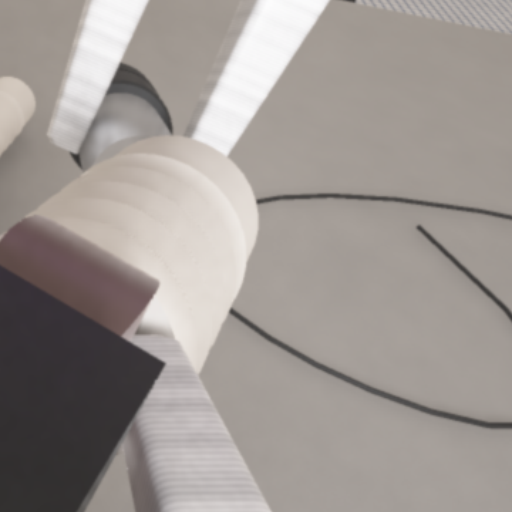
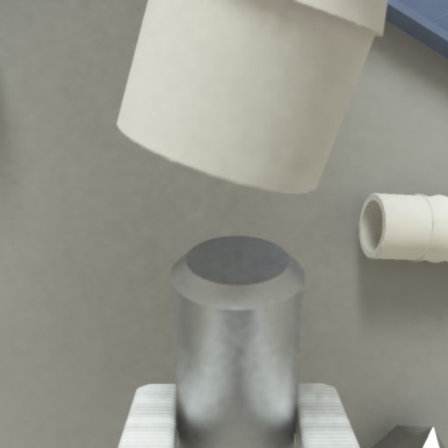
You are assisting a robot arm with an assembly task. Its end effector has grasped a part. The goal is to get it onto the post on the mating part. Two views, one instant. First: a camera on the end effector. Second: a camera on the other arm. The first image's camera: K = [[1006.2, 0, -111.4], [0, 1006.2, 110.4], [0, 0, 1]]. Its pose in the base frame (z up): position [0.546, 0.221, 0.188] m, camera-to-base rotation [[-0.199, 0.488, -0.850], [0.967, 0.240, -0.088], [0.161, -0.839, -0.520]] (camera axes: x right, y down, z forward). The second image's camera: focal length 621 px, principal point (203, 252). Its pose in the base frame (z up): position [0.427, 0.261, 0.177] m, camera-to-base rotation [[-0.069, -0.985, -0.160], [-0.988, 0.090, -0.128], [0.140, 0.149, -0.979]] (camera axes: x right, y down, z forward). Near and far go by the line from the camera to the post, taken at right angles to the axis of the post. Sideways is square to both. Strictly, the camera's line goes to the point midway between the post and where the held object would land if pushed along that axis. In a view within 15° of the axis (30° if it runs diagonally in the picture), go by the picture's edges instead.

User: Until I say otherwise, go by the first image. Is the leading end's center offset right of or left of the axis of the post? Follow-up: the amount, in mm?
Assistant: 2.6 mm right
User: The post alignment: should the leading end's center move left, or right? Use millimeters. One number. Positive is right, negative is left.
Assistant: -2.6
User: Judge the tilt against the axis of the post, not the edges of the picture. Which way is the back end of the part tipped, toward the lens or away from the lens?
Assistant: Toward the lens
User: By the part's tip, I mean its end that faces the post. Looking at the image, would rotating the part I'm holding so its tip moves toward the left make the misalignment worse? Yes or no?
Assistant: No
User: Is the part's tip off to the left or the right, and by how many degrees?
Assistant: The right, 17°
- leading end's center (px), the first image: (173, 214)
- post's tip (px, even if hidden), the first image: (142, 190)
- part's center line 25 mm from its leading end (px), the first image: (128, 268)
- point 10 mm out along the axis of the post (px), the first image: (150, 209)
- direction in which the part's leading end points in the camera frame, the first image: [0.46, -0.16, 0.87]
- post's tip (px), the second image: (237, 258)
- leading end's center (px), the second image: (217, 153)
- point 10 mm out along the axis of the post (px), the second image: (237, 181)
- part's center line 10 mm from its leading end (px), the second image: (246, 61)
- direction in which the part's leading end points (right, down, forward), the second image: [-0.29, 0.89, 0.34]
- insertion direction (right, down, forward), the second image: [0.02, 0.88, 0.47]
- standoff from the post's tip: 13.8 mm
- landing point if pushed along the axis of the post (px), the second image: (218, 264)
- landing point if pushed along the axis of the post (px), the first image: (160, 188)
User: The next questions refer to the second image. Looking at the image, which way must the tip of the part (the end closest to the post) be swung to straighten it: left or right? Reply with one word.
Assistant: right
